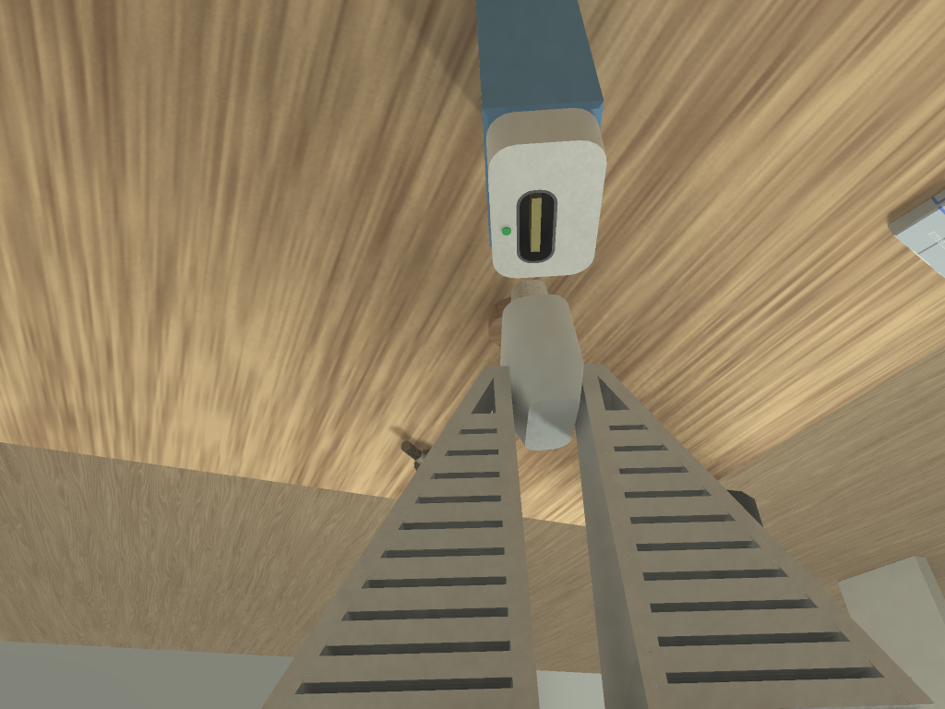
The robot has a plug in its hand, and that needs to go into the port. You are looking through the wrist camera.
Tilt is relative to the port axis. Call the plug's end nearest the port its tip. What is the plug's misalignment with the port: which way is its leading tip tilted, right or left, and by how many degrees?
Left, 5.0 degrees

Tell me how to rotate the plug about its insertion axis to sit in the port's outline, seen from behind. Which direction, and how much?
Counterclockwise, 3.0 degrees

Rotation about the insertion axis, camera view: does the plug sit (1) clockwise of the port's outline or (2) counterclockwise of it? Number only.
1

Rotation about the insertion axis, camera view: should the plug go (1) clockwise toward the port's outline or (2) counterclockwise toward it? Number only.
2

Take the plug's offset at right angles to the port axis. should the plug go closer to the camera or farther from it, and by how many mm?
closer to the camera, 3 mm

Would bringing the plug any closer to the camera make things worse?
No

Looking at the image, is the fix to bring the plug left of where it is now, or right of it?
The fix is to bring it right.

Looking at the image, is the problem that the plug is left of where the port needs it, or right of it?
It's left of it.
